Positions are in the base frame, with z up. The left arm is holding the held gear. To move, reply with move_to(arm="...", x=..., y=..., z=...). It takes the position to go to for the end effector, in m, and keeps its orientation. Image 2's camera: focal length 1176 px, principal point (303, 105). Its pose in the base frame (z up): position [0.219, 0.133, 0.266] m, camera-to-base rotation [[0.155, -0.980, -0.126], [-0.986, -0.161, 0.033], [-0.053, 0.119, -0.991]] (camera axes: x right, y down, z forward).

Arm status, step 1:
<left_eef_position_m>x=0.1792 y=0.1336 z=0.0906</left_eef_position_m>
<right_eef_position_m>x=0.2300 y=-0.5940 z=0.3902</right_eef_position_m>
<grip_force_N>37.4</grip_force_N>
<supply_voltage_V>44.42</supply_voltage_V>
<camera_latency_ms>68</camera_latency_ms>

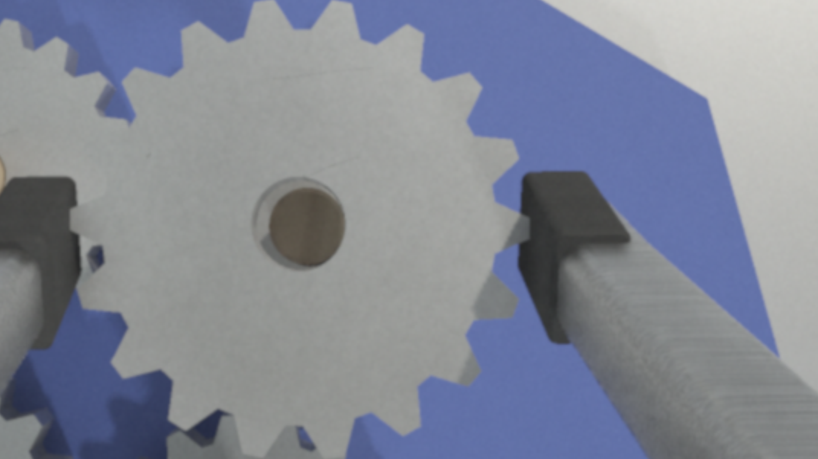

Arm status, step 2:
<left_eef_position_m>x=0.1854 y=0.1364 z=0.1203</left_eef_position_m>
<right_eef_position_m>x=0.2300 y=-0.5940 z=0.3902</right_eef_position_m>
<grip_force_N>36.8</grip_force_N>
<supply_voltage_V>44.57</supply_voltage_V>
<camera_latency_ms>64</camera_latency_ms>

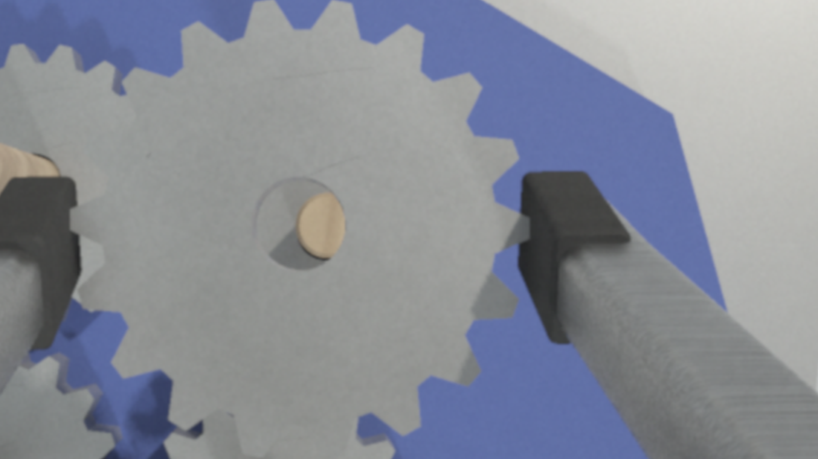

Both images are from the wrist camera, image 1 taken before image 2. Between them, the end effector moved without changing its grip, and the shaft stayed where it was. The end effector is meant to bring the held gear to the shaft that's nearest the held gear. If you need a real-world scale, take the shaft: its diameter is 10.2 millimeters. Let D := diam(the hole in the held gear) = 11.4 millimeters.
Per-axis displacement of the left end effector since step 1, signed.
x=0.0062 y=0.0028 z=0.0297
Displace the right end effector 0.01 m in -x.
move_to(arm="right", x=0.2200, y=-0.5940, z=0.3902)
